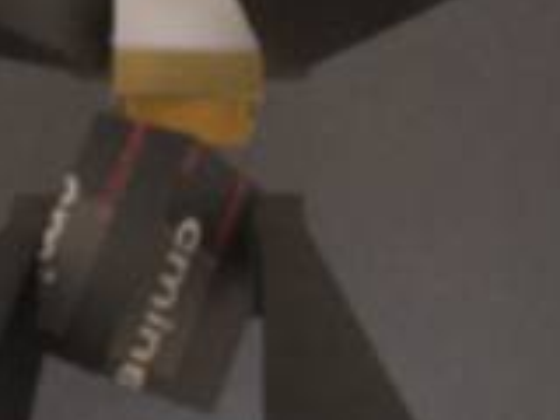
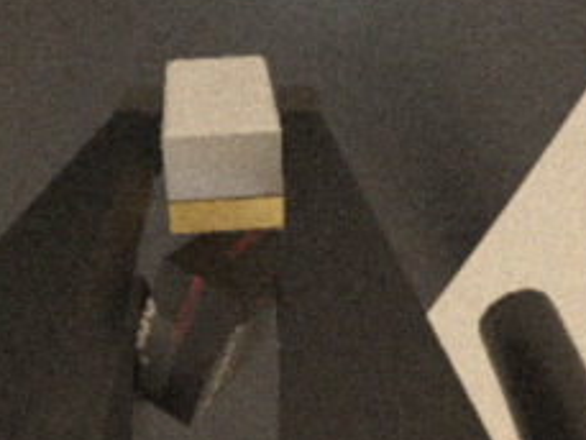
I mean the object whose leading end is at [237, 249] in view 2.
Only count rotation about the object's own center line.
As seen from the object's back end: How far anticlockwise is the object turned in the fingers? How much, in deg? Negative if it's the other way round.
26
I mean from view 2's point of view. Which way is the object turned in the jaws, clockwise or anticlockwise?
Clockwise
